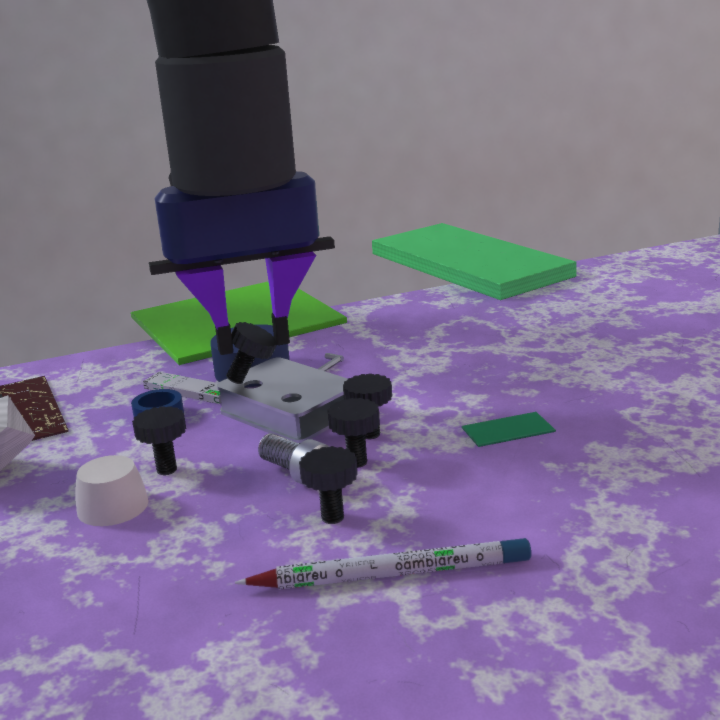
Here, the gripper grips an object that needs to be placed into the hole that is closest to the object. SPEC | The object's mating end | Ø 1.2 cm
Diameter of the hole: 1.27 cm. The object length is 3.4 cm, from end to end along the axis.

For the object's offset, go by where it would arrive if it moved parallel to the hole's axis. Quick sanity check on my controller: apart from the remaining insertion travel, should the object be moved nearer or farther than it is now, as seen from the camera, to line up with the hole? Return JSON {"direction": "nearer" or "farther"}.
{"direction": "nearer"}
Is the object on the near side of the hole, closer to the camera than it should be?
No
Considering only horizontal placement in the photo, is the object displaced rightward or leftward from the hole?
It's displaced leftward.
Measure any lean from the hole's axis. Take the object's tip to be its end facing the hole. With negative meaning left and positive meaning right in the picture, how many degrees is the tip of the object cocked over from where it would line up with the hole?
-30.3°
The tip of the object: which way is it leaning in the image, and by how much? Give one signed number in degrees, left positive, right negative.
30.3°
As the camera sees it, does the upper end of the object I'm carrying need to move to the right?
No
